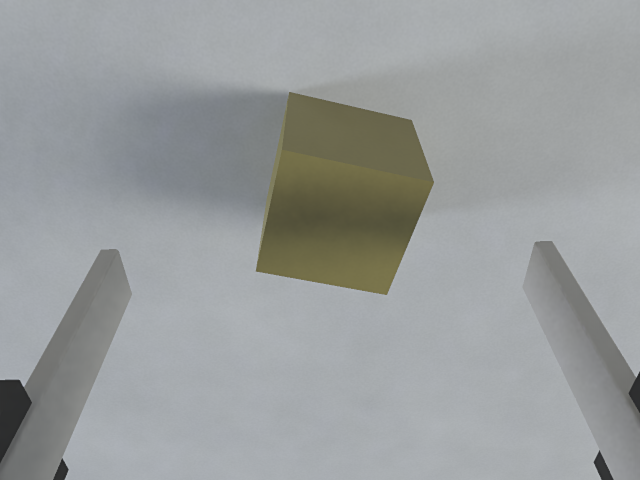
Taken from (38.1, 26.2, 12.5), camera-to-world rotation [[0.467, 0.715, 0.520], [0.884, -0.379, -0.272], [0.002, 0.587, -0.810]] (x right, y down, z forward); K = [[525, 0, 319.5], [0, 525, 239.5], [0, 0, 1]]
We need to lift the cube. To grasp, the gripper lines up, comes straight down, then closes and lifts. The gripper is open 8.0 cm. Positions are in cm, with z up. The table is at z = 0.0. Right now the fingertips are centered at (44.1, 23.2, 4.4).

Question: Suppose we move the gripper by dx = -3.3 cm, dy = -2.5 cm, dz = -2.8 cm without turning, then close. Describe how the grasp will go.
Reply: A finger hits the cube on the way in.
